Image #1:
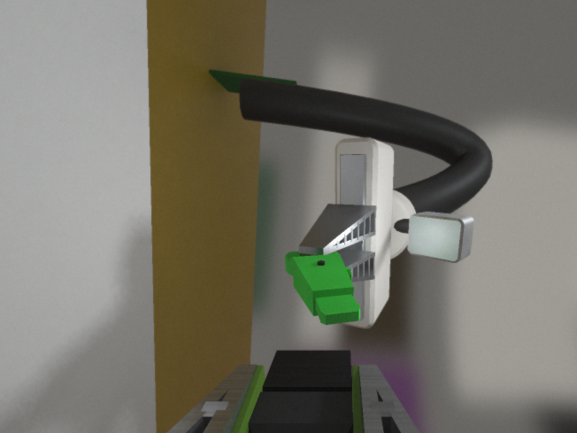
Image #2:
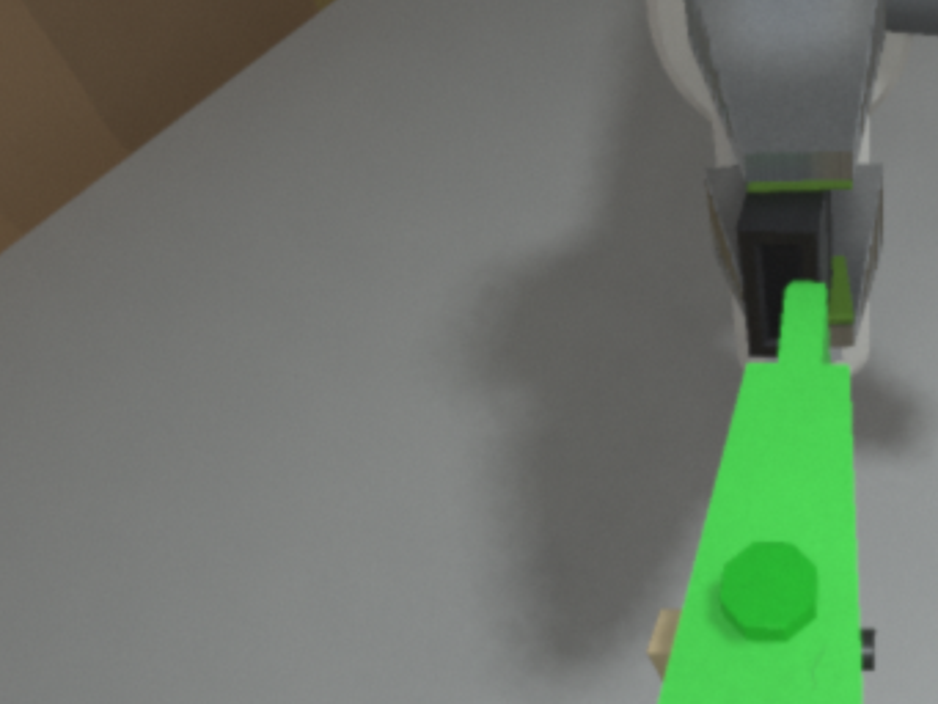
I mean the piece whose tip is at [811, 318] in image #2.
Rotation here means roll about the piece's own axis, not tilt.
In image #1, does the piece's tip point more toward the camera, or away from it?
Toward
